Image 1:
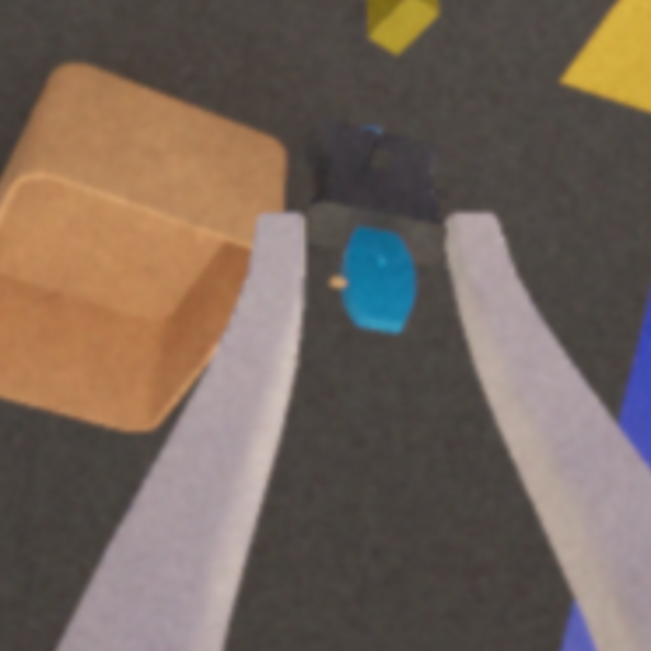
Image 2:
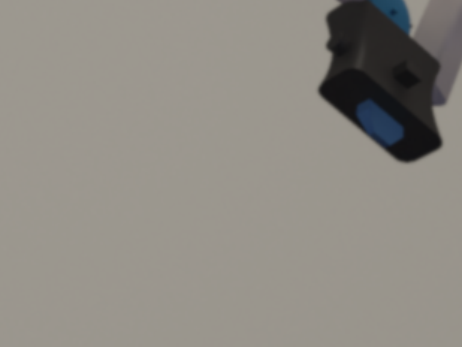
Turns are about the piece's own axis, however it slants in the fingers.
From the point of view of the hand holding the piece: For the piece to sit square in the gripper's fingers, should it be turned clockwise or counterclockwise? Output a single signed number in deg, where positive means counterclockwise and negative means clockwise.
15.6
